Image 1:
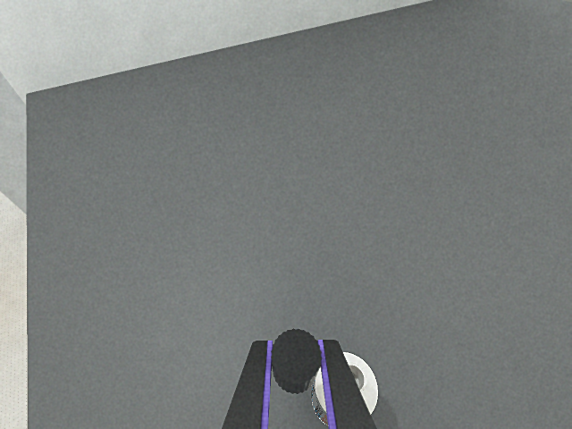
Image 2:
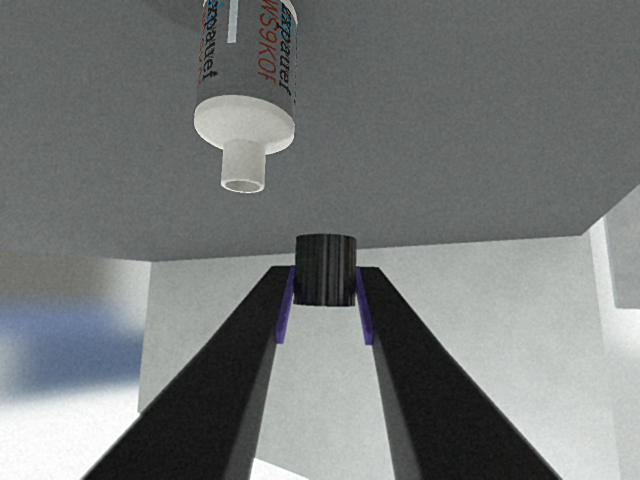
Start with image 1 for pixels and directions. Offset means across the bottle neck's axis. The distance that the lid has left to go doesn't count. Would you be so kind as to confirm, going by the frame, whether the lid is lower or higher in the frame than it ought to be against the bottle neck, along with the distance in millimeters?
Higher, 1.0 mm
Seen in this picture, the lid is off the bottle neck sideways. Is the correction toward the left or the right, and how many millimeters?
Toward the right, 29.3 mm
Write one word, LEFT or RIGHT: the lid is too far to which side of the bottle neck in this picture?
LEFT
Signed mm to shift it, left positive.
-29.3 mm
